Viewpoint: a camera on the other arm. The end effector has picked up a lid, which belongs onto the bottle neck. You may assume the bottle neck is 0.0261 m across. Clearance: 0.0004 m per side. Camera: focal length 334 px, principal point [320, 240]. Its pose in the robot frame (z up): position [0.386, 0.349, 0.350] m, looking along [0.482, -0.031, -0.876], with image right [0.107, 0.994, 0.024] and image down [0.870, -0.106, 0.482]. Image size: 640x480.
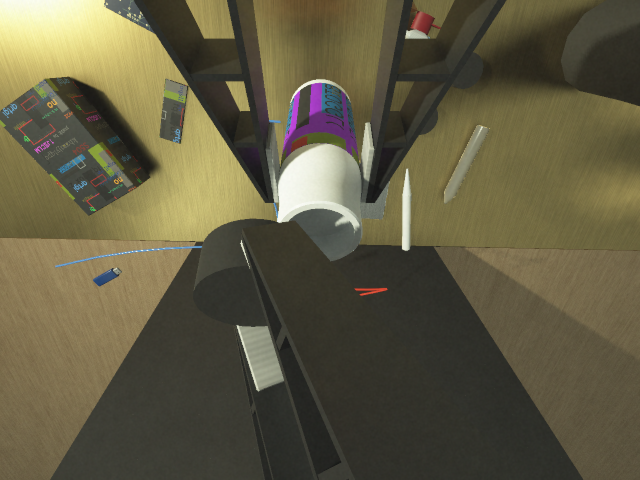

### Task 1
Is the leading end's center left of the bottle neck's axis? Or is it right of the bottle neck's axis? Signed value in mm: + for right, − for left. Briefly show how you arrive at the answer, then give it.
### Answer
Leading end at [257, 254], bottle neck at [319, 235]
Gap along the axis ≈ 8.5 mm
Pushed straight on, it lands at [261, 233]
Its miss has a component of 58.1 px left
Scale that way ≈ 3.34 px/mm
Offset = 58.1 / 3.34 = 17.4 mm
Answer: -17.4
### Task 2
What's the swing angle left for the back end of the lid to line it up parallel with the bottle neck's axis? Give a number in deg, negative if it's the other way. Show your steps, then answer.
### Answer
Leading end at [257, 254]
10 mm back along its center line: [255, 284]
If it were straight, that would be at [252, 283]
The difference has a component of 3.7 px right
At about 3.87 px/mm, that's 3.7 / 3.87 = 1.0 mm
Its back end leans asin(1.0 / 10) = 6° that way, so its leading end points left
Answer: 6
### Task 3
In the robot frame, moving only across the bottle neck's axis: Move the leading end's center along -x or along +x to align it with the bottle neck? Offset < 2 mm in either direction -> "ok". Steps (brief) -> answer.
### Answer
Move right ≈ 17.4 mm, along [0.23, 0.97, -0.01]
Move farther from the camera ≈ -1.5 mm, along [0.93, -0.22, -0.30]
x: 17.4 × 0.23 + -1.5 × 0.93 = 2.6 mm
Answer: +x
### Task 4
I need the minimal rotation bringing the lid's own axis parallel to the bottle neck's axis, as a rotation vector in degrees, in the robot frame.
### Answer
[4, -4, -2]
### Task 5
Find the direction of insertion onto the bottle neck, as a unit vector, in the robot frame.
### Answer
[-0.29, 0.06, -0.96]
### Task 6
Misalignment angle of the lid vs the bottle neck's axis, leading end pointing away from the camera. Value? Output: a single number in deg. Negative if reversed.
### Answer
-3
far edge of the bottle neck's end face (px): [314, 262]
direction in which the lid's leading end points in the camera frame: [-0.08, -0.76, 0.64]
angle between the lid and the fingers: 20°
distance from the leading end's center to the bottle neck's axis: 17.4 mm
